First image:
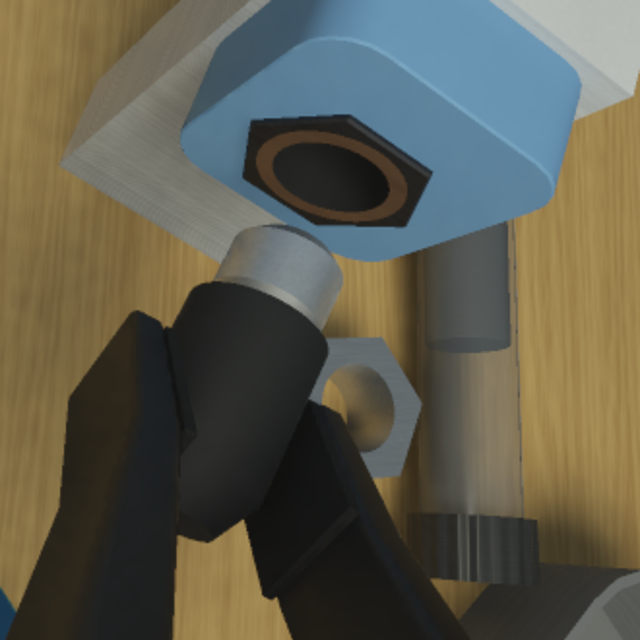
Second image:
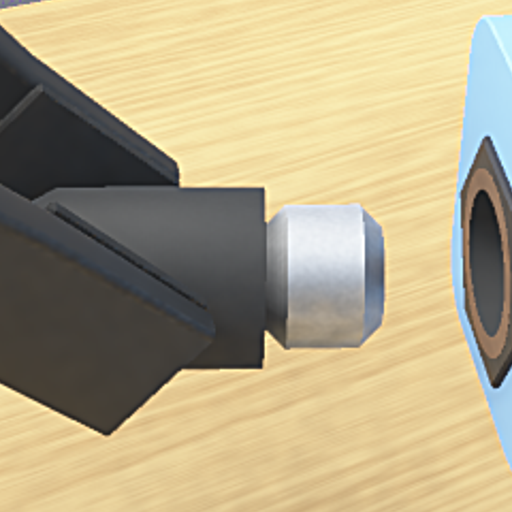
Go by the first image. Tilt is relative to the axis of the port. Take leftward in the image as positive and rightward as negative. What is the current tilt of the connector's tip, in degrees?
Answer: -5°

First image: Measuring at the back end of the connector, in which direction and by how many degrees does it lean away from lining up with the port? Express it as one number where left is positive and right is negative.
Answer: +5°

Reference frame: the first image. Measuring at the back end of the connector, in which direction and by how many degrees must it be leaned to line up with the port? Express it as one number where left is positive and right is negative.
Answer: -5°

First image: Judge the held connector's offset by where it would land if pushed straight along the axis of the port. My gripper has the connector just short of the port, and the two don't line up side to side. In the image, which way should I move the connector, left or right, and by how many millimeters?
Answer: Right, 1 mm

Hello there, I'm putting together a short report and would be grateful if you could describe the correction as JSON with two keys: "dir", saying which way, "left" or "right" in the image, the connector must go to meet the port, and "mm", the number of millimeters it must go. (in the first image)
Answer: {"dir": "right", "mm": 1}

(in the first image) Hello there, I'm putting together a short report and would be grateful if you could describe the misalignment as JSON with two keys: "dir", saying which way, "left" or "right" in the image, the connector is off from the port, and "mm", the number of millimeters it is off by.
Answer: {"dir": "left", "mm": 1}

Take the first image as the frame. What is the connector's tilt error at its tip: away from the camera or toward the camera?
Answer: The tip is off by 3° away from the camera.

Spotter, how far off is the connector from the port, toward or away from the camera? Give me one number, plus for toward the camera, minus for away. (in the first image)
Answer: -1 mm

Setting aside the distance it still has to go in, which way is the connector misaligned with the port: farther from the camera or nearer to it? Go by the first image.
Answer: Farther
